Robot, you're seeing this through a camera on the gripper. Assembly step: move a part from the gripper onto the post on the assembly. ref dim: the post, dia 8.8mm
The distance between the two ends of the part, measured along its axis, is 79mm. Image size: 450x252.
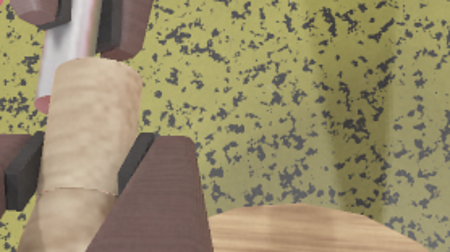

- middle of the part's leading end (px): (99, 77)
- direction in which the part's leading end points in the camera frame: [0.01, -0.88, 0.48]
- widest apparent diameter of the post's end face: 54 px
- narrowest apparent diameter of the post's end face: 22 px
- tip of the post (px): (61, 106)
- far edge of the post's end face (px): (59, 117)
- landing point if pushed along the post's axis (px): (99, 74)
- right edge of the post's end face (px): (87, 109)
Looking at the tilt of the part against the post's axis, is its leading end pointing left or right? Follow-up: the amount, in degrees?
0°
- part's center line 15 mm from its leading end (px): (87, 163)
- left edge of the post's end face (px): (34, 103)
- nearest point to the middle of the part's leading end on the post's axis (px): (60, 109)
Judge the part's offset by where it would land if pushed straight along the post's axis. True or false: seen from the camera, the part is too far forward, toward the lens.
True
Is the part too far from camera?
No
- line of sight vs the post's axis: 65°
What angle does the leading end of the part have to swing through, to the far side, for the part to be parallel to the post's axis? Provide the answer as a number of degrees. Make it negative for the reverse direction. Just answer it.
0
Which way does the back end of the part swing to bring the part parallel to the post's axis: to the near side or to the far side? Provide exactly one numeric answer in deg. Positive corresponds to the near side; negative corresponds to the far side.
0
